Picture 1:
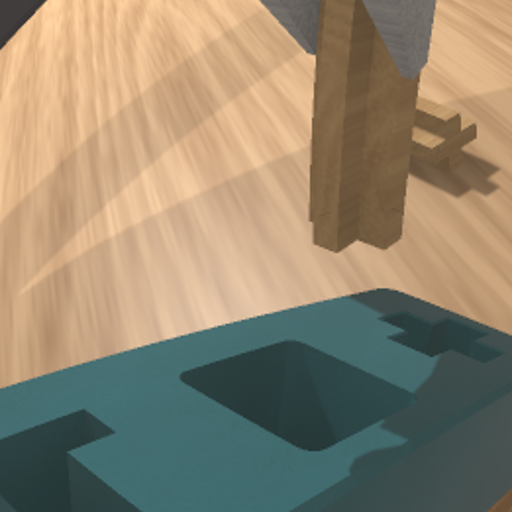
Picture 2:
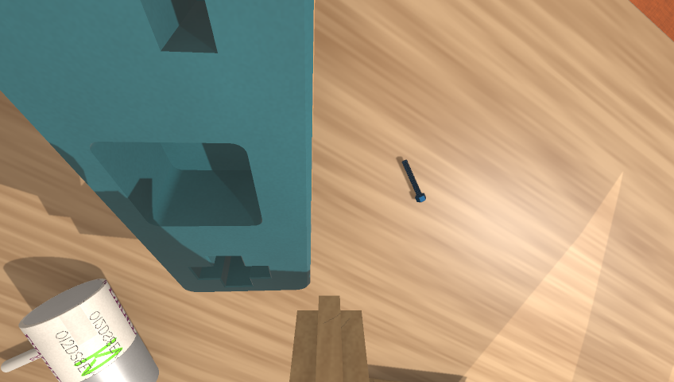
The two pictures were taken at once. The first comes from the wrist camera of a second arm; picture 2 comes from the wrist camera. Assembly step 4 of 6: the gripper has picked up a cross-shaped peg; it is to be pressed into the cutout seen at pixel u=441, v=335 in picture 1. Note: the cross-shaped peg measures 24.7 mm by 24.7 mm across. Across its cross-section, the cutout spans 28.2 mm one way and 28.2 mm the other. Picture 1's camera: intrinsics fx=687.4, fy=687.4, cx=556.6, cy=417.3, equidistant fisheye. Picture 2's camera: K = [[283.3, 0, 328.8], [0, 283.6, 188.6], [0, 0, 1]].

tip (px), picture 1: (354, 229)
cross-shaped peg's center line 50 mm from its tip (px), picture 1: (369, 43)
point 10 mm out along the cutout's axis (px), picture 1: (451, 294)
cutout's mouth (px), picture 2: (232, 273)
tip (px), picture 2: (329, 316)
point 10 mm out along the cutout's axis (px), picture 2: (227, 299)
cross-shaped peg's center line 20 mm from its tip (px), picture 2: (329, 371)
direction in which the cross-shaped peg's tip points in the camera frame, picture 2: [0.00, -0.51, 0.86]
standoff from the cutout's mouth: 14.2 mm
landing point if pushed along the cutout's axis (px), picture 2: (327, 281)
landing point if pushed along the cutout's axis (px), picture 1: (343, 280)
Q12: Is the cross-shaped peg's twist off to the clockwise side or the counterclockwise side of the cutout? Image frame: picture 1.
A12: counterclockwise
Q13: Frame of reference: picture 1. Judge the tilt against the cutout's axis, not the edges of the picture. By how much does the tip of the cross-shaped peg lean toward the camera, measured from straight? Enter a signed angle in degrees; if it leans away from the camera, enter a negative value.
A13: -18.8°
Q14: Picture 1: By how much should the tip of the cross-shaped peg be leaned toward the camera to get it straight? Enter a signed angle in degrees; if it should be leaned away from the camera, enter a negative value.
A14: 18.8°
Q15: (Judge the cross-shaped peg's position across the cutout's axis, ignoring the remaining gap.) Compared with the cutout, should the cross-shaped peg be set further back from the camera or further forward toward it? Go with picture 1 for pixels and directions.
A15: Further forward
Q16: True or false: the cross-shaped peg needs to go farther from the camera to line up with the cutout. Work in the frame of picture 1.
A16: False
